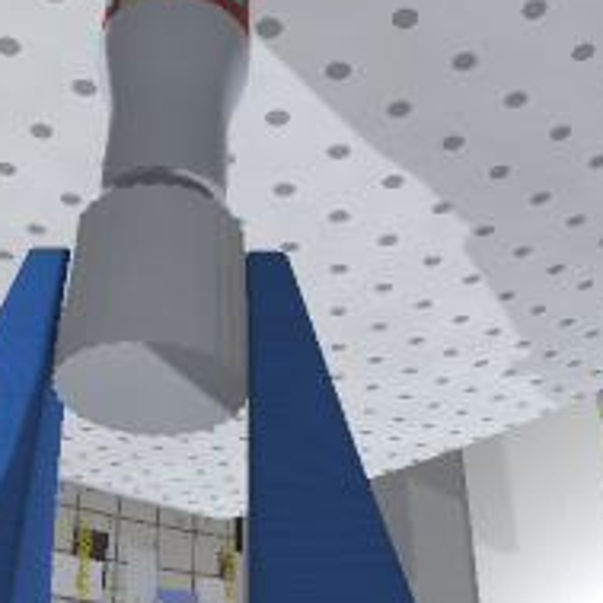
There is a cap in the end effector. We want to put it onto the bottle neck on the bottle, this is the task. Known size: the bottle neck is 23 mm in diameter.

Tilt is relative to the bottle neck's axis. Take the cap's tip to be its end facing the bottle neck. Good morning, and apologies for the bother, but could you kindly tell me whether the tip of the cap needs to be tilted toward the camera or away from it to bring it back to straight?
Toward

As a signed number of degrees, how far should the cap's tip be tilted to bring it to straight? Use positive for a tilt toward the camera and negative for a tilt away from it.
+8.0°
